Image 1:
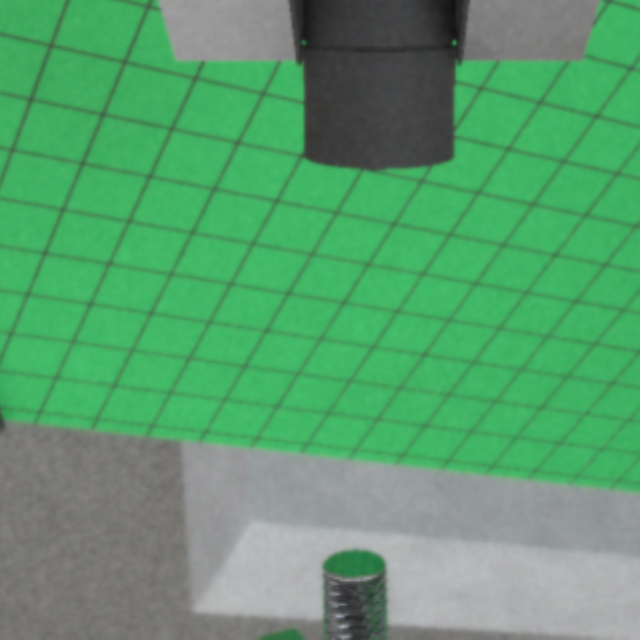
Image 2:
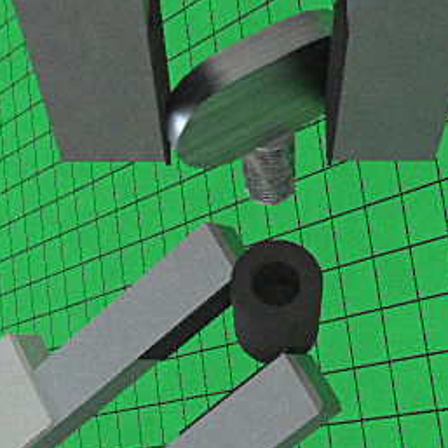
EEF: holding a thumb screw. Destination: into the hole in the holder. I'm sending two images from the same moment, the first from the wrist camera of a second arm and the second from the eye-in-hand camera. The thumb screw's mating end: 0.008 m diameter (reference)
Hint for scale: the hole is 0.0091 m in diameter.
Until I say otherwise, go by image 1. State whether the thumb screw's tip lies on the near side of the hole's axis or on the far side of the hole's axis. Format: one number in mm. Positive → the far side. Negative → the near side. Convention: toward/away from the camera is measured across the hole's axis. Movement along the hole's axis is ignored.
-3
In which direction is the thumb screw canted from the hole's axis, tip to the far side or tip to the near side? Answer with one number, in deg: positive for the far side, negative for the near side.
1
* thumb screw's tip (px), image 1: [354, 562]
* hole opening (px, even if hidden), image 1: [379, 155]
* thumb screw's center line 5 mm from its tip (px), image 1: [355, 602]
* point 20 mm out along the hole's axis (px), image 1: [379, 320]
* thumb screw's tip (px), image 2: [269, 183]
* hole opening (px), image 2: [276, 282]
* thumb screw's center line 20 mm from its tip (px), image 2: [266, 115]
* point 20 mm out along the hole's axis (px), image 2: [277, 238]
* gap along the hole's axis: 49 mm
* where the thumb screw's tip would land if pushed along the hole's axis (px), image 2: [270, 302]
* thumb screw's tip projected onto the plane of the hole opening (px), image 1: [353, 160]
